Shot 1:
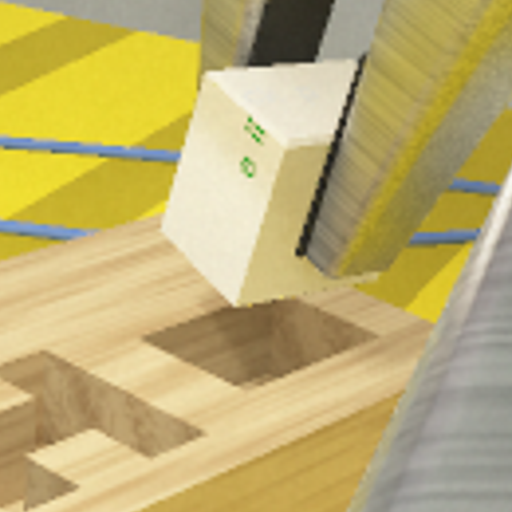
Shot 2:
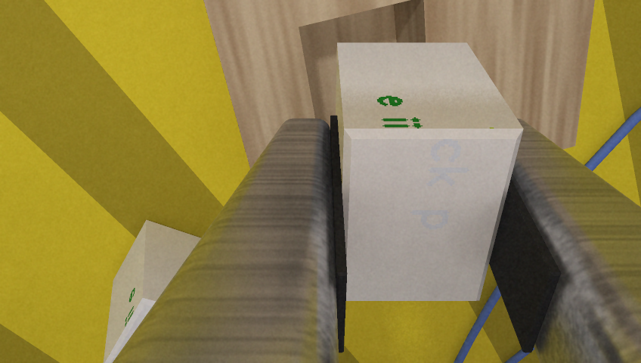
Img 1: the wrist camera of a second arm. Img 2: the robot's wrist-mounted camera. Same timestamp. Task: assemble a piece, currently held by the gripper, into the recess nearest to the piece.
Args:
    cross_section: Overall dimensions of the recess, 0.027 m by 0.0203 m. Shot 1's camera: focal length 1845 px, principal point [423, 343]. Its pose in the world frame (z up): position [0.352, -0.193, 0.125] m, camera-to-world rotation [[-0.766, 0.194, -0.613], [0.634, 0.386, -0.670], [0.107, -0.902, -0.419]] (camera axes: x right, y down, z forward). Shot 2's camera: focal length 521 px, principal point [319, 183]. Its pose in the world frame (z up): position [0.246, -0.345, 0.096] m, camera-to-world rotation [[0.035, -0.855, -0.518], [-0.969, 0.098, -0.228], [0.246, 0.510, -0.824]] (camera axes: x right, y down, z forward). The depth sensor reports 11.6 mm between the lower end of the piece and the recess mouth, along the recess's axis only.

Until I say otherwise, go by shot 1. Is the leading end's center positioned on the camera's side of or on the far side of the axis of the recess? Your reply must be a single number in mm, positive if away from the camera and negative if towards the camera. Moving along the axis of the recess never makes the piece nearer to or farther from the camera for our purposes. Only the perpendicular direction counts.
-0.5
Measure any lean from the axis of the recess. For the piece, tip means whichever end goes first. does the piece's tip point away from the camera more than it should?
yes
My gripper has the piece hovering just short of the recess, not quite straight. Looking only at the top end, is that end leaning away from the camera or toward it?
Toward the camera.
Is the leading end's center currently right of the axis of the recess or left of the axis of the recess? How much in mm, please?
0.1 mm right
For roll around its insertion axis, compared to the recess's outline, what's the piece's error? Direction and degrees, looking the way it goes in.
Clockwise 9°
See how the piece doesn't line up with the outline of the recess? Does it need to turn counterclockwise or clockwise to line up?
counterclockwise
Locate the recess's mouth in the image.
[261, 337]
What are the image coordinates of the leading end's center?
[268, 260]
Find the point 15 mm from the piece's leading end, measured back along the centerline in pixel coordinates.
[299, 165]
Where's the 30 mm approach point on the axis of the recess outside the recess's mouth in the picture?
[277, 127]
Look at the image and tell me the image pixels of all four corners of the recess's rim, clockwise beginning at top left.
[137, 338], [275, 288], [381, 336], [246, 392]
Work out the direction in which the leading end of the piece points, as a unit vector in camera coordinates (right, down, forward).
[-0.31, 0.79, 0.53]
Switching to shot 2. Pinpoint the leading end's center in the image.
[393, 120]
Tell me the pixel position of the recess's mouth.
[371, 92]
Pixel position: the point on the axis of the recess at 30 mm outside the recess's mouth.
[453, 183]
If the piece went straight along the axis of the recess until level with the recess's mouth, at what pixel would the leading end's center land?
[368, 91]
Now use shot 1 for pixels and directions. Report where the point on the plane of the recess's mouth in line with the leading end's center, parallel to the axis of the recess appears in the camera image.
[262, 338]
